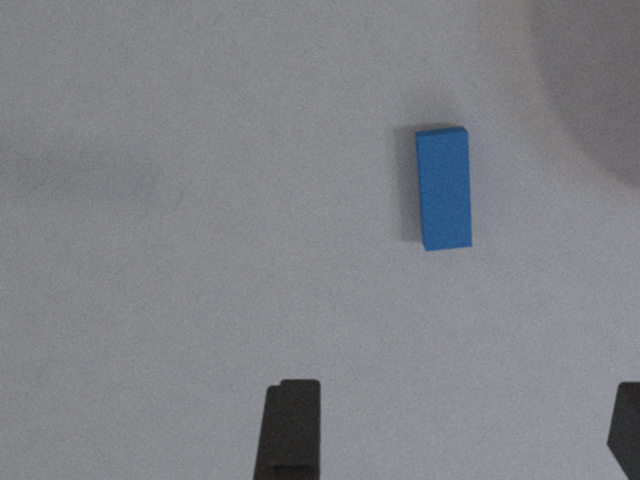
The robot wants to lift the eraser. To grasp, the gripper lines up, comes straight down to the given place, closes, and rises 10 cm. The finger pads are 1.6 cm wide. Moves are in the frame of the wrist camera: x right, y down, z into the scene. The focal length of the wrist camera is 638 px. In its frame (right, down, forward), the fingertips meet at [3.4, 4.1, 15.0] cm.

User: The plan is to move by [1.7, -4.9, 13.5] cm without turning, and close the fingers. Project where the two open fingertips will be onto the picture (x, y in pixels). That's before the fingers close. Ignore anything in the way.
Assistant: [359, 221] and [512, 221]

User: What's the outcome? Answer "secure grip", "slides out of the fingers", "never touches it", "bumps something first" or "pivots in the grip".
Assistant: secure grip

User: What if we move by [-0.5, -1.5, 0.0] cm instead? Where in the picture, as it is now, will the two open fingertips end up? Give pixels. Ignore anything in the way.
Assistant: [298, 347] and [589, 349]

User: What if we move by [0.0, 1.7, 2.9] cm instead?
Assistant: [321, 442] and [564, 444]

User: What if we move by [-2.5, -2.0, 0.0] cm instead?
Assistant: [215, 326] and [505, 328]

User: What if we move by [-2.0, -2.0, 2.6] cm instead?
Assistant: [248, 314] and [495, 315]

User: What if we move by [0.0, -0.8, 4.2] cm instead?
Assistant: [320, 349] and [547, 350]

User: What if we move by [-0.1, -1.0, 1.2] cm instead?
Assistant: [316, 361] and [585, 363]

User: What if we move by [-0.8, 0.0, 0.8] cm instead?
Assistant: [287, 402] and [563, 404]
